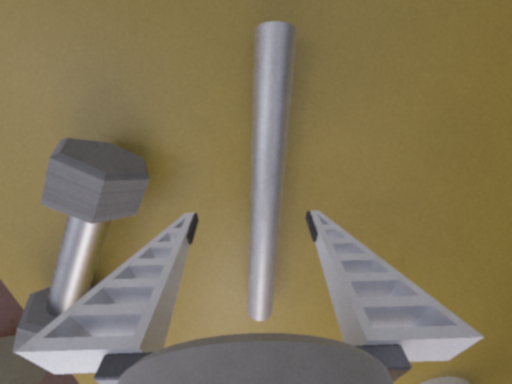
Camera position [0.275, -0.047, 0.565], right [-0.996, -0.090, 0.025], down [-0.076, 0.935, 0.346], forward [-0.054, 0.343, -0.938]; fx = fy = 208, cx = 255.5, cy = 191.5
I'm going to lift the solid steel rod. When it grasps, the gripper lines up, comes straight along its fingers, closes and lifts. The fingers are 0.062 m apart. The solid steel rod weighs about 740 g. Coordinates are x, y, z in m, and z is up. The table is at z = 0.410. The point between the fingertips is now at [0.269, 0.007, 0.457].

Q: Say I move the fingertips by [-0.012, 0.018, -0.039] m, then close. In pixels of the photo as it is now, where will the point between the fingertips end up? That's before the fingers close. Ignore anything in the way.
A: [265, 214]

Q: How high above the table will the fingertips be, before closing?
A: 0.008 m

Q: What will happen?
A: It's held firmly, and lifts cleanly.
